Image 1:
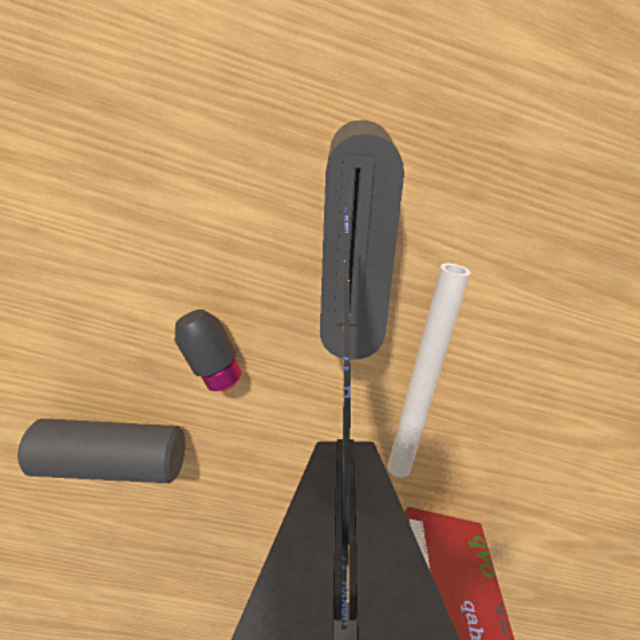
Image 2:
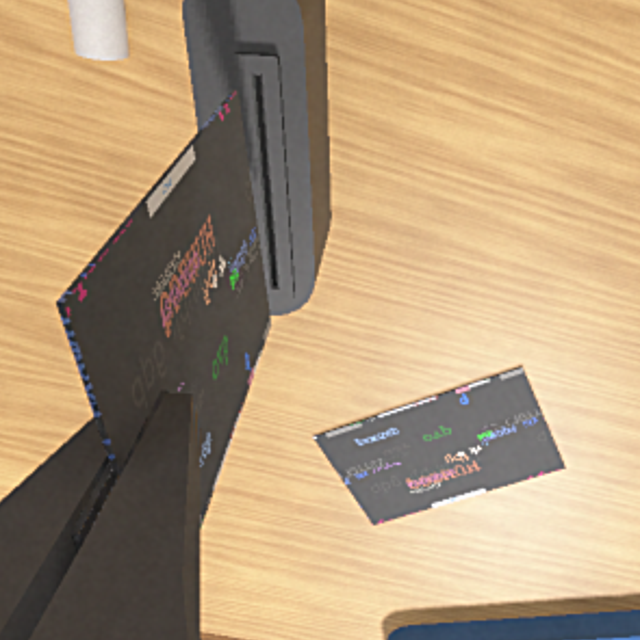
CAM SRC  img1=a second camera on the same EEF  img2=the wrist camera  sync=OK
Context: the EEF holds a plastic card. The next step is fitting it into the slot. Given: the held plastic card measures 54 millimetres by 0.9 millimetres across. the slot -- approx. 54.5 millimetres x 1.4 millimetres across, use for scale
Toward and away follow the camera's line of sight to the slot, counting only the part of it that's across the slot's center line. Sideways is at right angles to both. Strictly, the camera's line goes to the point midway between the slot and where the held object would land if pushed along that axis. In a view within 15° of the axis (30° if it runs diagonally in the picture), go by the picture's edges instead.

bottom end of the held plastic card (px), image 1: (345, 287)
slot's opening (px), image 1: (352, 247)
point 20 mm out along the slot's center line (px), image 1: (353, 269)
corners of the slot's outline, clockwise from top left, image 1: (355, 171), (360, 172), (349, 312), (346, 311)
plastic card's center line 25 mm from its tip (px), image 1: (345, 329)
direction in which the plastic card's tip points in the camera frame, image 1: [0.00, -0.50, 0.87]
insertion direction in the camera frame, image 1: [0.00, -0.49, 0.87]
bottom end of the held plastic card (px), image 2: (254, 218)
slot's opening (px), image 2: (266, 191)
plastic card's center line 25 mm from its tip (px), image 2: (229, 270)
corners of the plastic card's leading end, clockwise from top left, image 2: (234, 96), (239, 96), (271, 319), (267, 319)
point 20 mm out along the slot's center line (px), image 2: (250, 224)
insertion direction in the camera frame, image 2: [0.00, -0.61, 0.79]
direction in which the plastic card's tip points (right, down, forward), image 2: [0.00, -0.60, 0.80]
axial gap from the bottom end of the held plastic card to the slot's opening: 25.4 mm
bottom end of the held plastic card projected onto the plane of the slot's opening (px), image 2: (274, 175)
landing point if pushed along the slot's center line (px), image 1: (345, 257)
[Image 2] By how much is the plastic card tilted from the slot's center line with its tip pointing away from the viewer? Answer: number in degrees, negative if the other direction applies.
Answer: 1
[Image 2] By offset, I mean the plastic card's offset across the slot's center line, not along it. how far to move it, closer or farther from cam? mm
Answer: farther, 4.7 mm
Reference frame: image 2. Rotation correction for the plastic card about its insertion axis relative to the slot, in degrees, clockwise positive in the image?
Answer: +3
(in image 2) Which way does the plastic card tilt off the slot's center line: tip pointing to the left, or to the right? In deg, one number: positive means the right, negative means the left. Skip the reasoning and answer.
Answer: 1
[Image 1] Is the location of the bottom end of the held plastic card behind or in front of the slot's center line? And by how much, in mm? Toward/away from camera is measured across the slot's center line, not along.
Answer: 3.9 mm behind
